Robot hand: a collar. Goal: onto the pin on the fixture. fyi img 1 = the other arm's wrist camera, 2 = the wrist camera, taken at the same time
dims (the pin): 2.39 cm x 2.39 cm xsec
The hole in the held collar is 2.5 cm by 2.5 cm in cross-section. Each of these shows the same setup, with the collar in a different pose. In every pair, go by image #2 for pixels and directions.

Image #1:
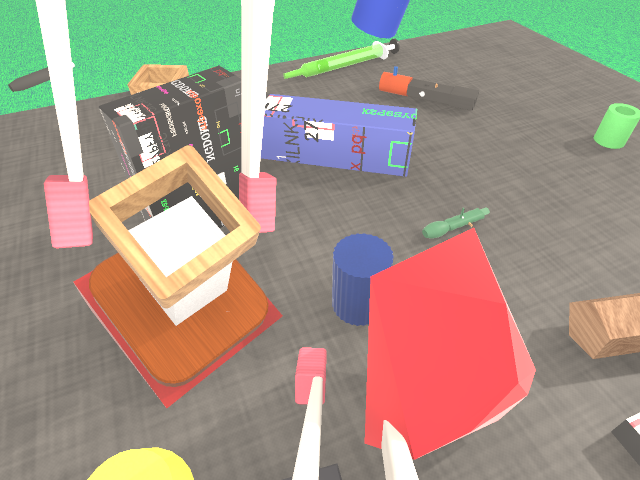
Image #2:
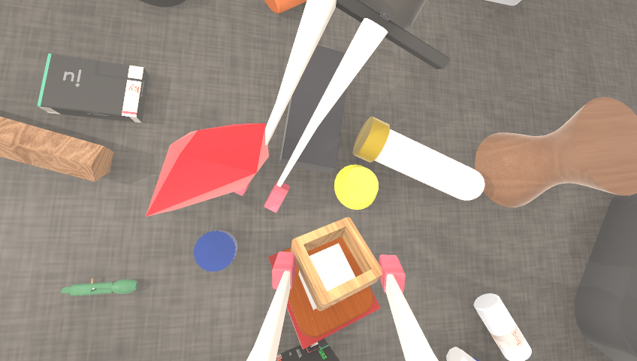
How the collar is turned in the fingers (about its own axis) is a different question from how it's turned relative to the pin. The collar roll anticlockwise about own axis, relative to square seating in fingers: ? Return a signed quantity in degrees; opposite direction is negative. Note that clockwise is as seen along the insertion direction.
29
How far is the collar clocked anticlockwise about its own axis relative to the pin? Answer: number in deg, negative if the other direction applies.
1
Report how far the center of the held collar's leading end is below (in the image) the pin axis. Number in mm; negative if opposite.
-1.4

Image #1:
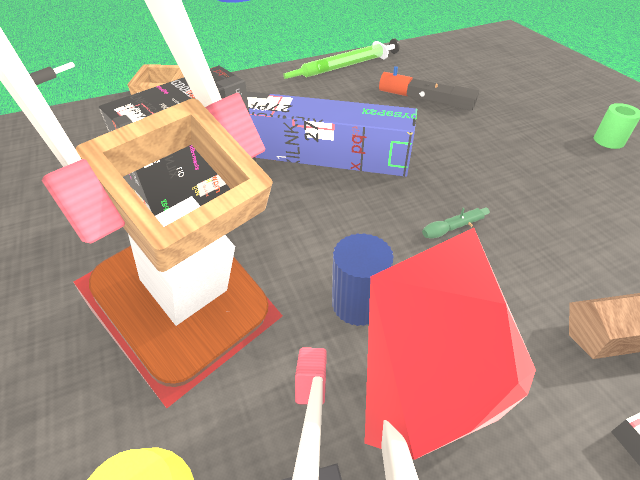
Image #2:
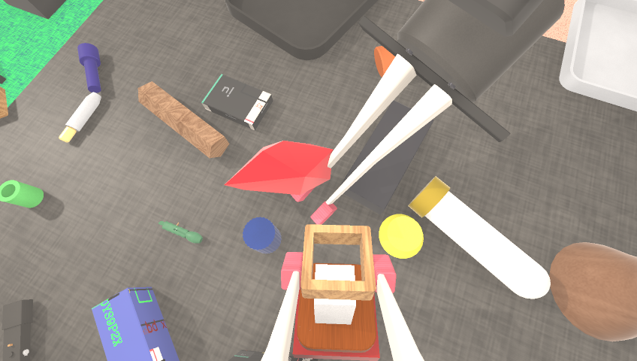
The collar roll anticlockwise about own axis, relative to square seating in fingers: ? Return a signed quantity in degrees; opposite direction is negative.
0
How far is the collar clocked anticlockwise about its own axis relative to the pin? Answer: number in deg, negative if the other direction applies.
0
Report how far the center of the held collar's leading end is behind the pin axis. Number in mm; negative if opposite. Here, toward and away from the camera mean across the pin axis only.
-0.3

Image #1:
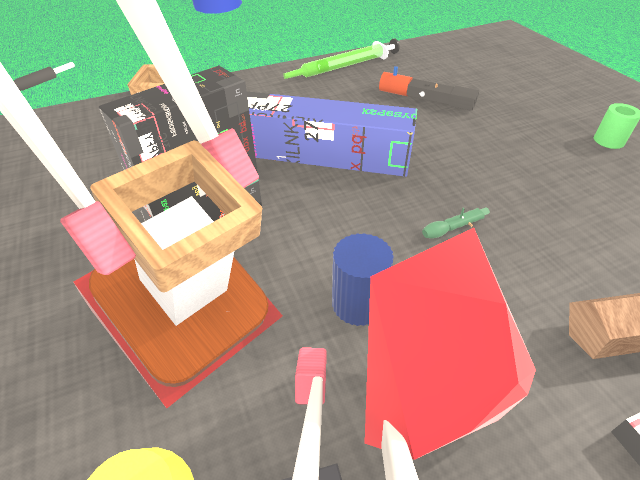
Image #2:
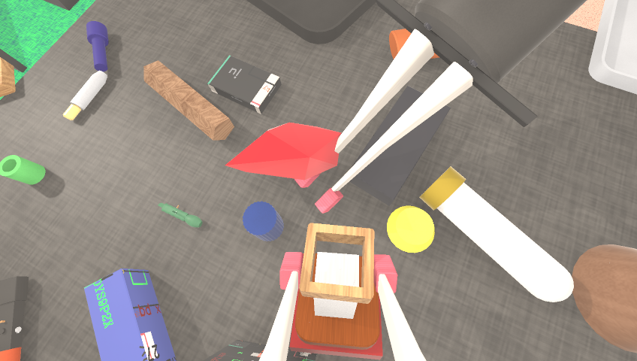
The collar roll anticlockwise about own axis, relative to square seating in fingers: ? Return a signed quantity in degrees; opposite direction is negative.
-5
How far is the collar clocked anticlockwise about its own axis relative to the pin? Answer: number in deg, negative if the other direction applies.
-2
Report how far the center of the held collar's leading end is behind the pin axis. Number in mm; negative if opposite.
0.1
